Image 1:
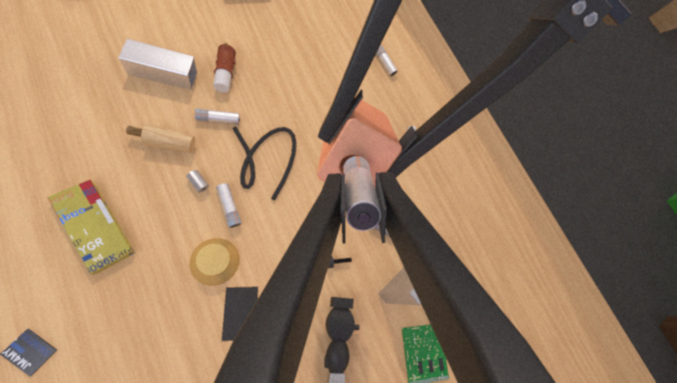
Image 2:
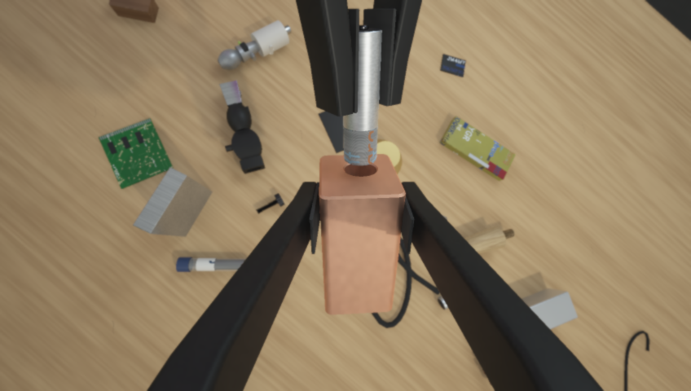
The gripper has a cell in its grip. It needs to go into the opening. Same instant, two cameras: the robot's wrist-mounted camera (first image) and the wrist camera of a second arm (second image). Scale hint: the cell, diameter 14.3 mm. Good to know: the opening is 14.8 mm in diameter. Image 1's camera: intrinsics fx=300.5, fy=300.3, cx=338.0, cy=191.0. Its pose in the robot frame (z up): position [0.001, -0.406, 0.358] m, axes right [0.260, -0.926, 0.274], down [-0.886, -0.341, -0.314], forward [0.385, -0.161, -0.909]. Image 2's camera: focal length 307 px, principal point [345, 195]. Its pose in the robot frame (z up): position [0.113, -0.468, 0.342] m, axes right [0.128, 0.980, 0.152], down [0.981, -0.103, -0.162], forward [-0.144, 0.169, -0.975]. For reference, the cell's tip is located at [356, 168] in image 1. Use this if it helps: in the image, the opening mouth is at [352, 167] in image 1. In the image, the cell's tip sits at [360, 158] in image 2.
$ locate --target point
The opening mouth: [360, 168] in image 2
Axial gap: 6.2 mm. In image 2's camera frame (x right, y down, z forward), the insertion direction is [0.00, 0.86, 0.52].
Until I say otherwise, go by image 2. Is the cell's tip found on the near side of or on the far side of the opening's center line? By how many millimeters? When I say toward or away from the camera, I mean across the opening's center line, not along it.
Near side, 3.0 mm

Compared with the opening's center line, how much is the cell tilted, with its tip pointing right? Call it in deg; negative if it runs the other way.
1

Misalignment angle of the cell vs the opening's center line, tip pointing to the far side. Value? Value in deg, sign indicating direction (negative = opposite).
2
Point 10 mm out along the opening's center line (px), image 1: [352, 174]
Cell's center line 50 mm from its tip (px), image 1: [363, 216]
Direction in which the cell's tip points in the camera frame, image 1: [-0.01, -0.46, 0.89]
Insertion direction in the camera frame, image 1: [0.02, -0.48, 0.88]
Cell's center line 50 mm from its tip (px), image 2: [361, 29]
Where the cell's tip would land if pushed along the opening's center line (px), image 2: [359, 171]
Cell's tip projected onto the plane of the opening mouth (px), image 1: [356, 163]
